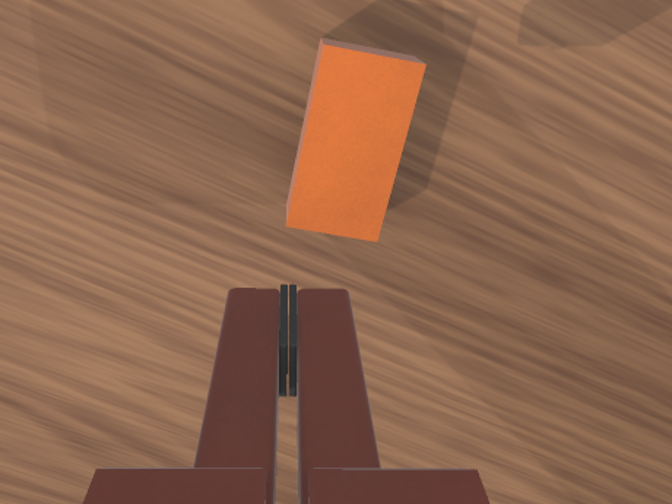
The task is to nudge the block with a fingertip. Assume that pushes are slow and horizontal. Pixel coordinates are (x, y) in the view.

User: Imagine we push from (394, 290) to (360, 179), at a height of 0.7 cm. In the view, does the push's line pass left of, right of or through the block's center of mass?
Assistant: Through it

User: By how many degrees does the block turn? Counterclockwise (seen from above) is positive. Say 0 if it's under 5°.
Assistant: 0
